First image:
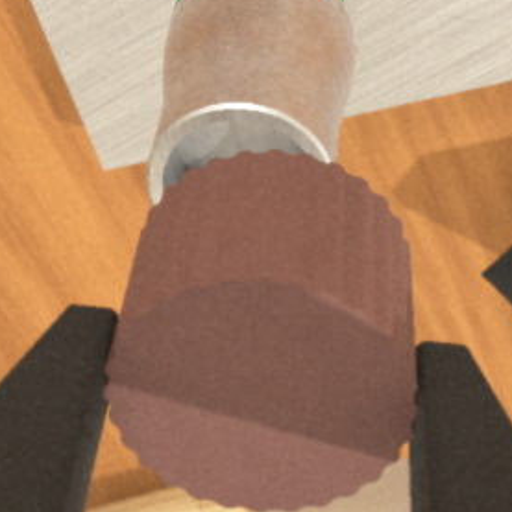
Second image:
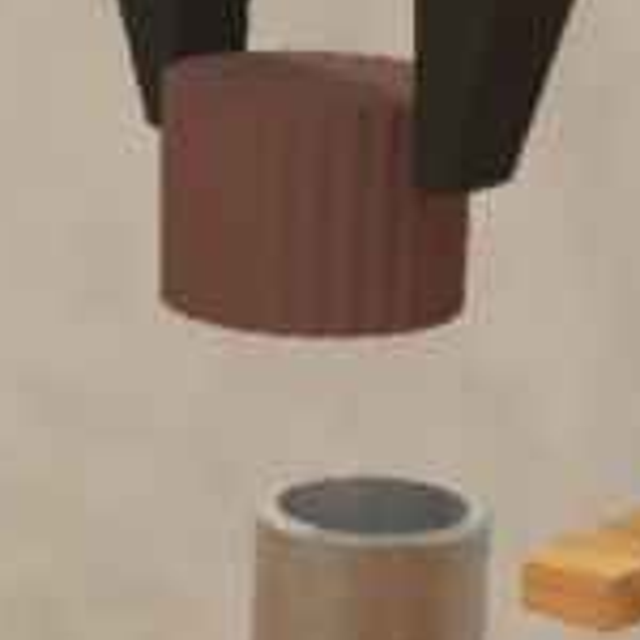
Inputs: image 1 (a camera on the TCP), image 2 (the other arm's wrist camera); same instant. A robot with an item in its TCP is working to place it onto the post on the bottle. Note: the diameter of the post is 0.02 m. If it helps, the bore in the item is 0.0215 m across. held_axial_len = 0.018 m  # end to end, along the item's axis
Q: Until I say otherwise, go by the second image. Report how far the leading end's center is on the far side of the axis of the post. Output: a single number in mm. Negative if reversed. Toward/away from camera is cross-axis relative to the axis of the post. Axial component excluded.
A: 0.1
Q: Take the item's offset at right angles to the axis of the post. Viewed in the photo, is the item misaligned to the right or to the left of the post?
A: Left
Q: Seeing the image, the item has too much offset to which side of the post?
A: The left
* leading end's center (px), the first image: [274, 263]
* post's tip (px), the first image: [240, 186]
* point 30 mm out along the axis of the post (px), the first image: [209, 387]
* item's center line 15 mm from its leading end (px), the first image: [262, 377]
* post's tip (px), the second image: [373, 505]
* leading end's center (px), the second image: [311, 299]
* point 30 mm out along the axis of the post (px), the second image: [389, 144]
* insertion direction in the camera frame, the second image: [-0.04, 0.90, 0.43]
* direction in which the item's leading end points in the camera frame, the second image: [-0.04, 0.90, 0.43]
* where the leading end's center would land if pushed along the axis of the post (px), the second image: [305, 502]
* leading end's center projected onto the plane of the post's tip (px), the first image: [284, 160]
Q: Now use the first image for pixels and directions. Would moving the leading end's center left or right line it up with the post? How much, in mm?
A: left, 4.2 mm
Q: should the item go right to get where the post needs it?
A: no
